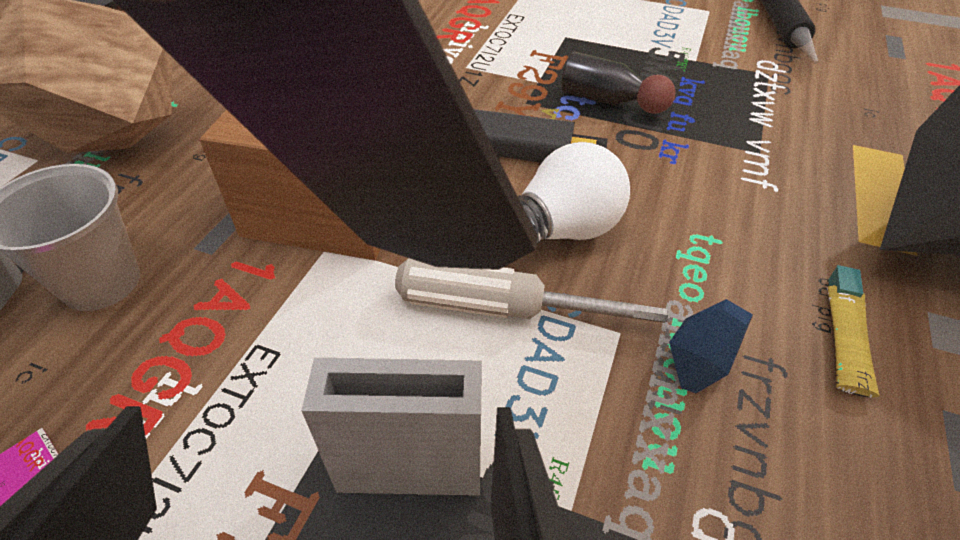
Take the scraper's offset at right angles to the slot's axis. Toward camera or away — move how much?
7.7 mm away from the camera.

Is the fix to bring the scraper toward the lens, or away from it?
Away from the lens, 7.7 mm.

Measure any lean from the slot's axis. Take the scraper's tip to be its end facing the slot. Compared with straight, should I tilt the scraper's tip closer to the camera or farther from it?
Closer to the camera.

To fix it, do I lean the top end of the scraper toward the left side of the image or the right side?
Right side

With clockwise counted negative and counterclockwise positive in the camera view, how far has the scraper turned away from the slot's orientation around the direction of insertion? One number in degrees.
-13°

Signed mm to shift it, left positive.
14.6 mm
